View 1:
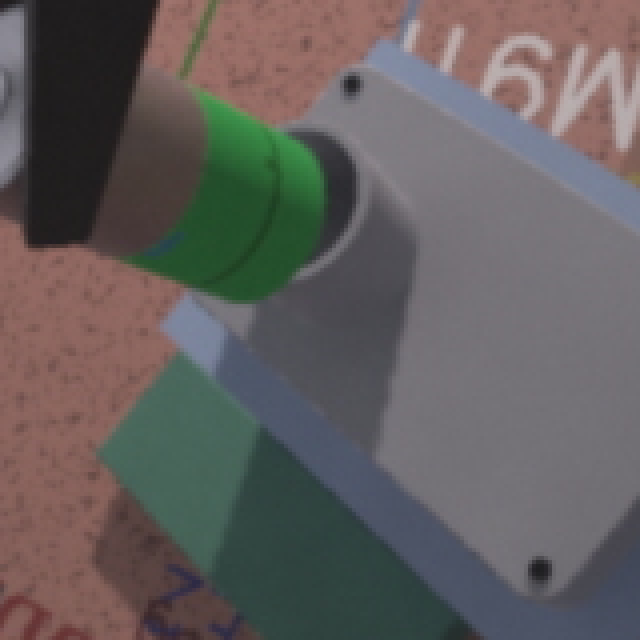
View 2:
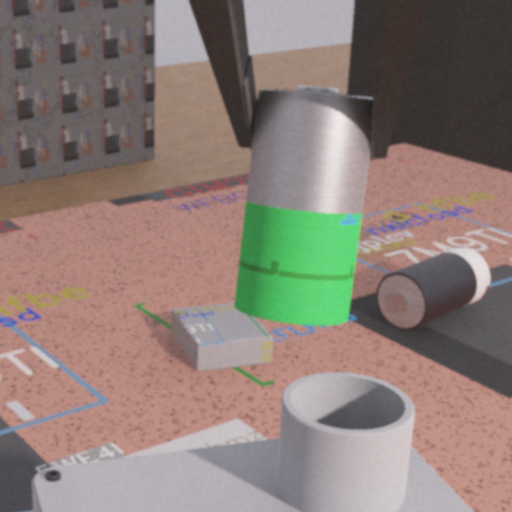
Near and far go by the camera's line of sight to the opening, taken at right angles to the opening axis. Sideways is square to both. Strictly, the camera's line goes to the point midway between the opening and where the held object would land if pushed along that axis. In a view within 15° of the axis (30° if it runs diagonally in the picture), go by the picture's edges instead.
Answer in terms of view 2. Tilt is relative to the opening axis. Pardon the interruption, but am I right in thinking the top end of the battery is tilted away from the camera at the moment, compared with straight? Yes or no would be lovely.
Yes
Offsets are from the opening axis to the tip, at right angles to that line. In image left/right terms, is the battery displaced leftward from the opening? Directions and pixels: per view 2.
Yes
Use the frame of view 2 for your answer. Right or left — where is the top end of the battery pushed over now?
It is pushed over to the right.
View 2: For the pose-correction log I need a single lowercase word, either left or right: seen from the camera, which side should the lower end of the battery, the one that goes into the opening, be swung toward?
right
